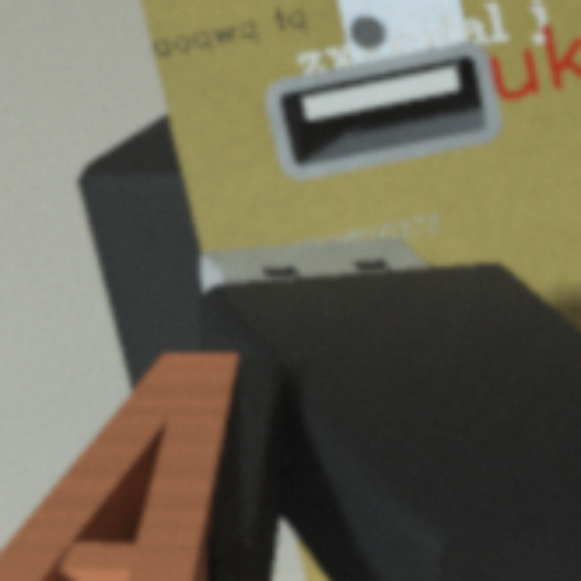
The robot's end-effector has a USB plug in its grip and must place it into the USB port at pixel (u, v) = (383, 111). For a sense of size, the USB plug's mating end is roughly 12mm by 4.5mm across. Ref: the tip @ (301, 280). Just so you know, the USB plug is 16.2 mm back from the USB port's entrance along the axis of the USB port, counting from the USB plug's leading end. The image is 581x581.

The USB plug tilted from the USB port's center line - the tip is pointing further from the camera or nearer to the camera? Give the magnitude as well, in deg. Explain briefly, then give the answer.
Tip at (301, 280)
30 mm back along its center line: (448, 438)
If it were straight, that would be at (277, 479)
The difference has a component of 46.7 px nearer to the camera
At about 18.51 px/mm, that's 46.7 / 18.51 = 2.5 mm
Its back end leans asin(2.5 / 30) = 5° that way, so its tip points further from the camera
Answer: further, 5°
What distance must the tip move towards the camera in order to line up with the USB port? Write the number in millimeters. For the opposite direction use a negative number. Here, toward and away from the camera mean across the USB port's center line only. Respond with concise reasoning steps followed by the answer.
Tip at (301, 280), USB port at (383, 111)
Gap along the axis ≈ 16.2 mm
Pushed straight in, it lands at (312, 194)
Its miss has a component of 89.5 px further from the camera
Scale that way ≈ 15.41 px/mm
Offset = 89.5 / 15.41 = 5.8 mm
Answer: +5.8
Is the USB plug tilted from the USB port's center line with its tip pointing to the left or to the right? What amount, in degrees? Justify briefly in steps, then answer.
Tip at (301, 280)
30 mm back along its center line: (448, 438)
If it were straight, that would be at (277, 479)
The difference has a component of 166.6 px to the right
At about 20.03 px/mm, that's 166.6 / 20.03 = 8.3 mm
Its back end leans asin(8.3 / 30) = 16° that way, so its tip points to the left
Answer: left, 16°
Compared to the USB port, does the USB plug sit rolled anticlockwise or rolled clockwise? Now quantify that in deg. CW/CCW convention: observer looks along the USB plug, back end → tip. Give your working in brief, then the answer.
Across its tip, its midline runs from (201, 288) to (401, 272)
Matched to the USB port, that would run from (204, 309) to (398, 251)
So it's rolled about 12° clockwise
Answer: clockwise, 12°
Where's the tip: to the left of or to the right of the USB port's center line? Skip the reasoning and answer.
left
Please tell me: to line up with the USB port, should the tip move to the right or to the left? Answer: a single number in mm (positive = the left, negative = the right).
-4.0
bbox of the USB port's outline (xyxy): [278, 54, 488, 167]
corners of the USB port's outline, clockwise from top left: (278, 94), (473, 54), (488, 128), (295, 167)
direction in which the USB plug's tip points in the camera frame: [-0.24, -0.33, 0.91]
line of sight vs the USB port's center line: 16°
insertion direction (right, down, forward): [0.04, -0.40, 0.91]
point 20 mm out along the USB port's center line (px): (377, 212)
